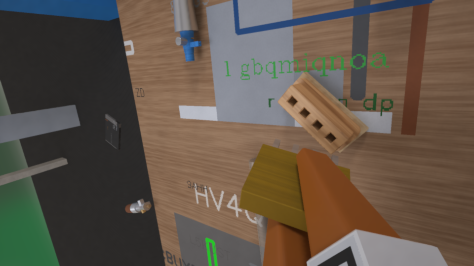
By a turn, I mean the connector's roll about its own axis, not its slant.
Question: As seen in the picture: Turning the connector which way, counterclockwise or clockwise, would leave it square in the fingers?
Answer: clockwise
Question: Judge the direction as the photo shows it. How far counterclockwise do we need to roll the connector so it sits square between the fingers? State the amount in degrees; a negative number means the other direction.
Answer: -18
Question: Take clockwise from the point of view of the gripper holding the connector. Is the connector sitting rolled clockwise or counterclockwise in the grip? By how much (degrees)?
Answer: counterclockwise, 18°
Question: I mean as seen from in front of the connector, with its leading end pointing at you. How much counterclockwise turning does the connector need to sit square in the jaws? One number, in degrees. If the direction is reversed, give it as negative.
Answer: 18
